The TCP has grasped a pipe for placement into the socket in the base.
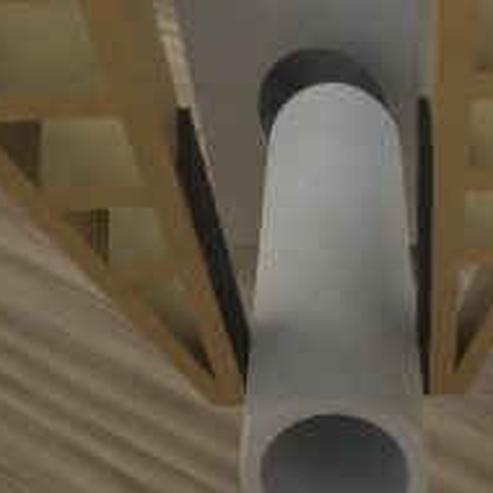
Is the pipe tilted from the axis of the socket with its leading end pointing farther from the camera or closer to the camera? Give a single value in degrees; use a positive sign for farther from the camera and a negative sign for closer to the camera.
10.4

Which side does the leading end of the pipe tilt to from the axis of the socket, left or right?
left

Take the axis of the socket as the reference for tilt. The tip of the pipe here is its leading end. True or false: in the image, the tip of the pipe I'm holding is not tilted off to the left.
False
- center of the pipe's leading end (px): [335, 154]
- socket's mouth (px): [323, 115]
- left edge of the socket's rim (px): [258, 96]
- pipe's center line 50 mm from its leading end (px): [335, 363]
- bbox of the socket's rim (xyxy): [258, 48, 387, 176]
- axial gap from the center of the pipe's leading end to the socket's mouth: 7.8 mm
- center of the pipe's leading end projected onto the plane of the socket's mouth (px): [341, 120]
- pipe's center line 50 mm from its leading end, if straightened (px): [282, 426]
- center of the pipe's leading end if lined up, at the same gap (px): [316, 149]
